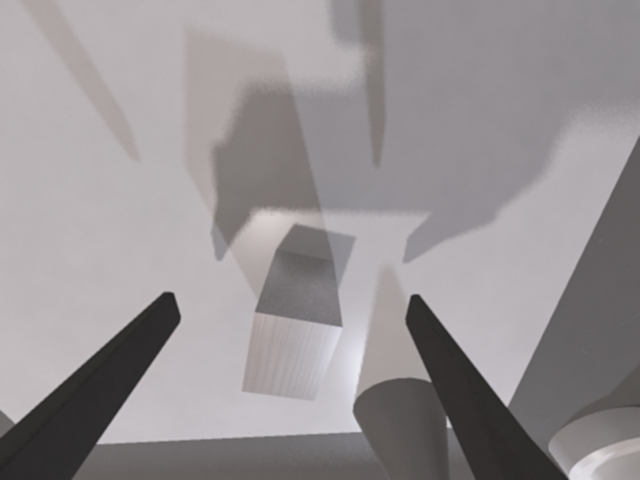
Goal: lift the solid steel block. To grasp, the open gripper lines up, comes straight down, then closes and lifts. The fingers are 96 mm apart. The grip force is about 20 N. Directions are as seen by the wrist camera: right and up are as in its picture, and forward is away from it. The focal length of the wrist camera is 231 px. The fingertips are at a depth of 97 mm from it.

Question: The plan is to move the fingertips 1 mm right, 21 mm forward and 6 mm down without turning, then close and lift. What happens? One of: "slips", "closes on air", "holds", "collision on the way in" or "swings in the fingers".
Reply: holds

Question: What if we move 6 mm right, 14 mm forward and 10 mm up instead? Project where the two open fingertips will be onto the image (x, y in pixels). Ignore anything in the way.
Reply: (208, 275) and (408, 277)

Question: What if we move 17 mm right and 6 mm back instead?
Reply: (211, 309) and (455, 311)

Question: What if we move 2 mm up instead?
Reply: (177, 299) and (407, 302)

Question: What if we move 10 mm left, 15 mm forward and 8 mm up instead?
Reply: (176, 279) and (374, 282)
